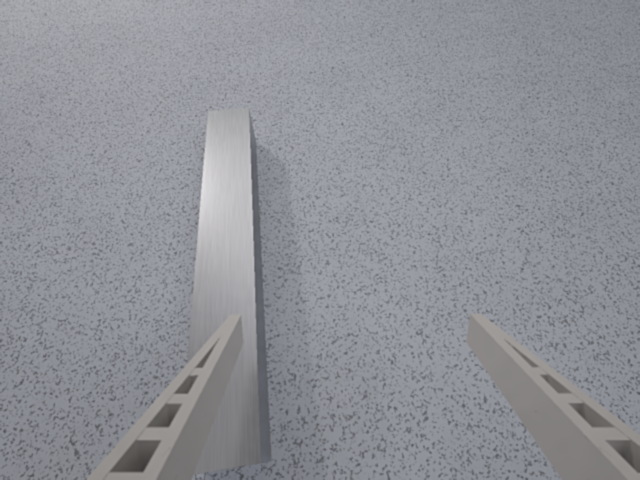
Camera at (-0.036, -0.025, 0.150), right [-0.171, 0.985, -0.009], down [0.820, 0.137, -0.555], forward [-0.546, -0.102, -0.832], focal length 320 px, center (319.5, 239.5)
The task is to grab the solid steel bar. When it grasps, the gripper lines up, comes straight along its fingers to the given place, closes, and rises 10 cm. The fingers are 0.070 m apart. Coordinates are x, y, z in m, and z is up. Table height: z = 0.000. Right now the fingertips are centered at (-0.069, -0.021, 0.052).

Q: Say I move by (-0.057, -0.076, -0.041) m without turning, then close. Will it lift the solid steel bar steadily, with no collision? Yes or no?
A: Yes

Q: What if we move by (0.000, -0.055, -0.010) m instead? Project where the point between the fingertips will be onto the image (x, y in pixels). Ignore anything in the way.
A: (196, 311)

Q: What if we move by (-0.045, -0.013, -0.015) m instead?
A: (332, 232)

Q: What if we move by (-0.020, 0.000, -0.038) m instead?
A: (352, 312)

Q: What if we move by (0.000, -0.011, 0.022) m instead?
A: (319, 293)
